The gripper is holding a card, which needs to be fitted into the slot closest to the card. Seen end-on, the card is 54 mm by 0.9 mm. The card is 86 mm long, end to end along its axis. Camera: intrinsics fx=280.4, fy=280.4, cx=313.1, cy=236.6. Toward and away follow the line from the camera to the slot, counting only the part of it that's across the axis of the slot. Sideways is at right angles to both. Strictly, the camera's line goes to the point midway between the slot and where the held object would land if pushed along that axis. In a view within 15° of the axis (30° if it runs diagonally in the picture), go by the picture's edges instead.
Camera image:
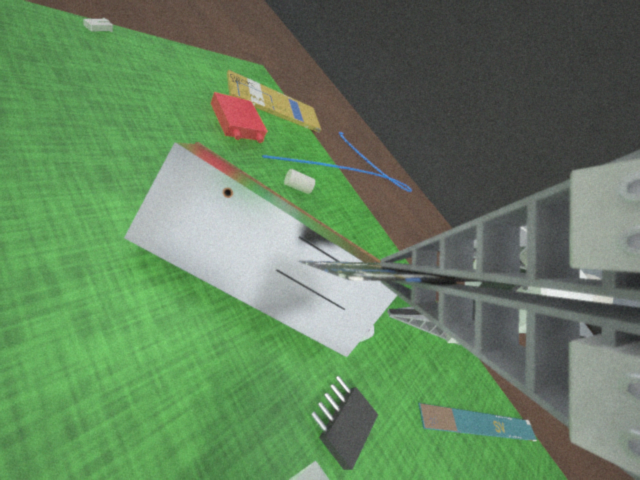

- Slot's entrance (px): (334, 259)
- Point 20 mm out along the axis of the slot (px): (339, 271)
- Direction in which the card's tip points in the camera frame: [-0.21, 0.03, 0.98]
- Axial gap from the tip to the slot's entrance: 14.3 mm
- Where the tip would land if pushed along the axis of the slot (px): (339, 254)
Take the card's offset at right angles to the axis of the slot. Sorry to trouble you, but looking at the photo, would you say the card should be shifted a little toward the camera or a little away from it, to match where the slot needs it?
away
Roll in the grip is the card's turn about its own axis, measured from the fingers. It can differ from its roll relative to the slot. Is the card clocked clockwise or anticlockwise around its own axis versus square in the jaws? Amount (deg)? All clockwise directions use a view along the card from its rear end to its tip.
0°
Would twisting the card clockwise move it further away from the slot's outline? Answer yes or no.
No
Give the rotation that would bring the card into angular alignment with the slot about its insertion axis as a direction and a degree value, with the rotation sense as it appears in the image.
clockwise 29 deg
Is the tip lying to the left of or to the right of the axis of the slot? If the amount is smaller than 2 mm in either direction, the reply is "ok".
Right
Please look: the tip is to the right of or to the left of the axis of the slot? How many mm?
Right, 4.5 mm
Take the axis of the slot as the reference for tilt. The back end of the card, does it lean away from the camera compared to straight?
No
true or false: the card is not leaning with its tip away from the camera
false
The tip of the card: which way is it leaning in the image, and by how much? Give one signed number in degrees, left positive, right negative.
15°
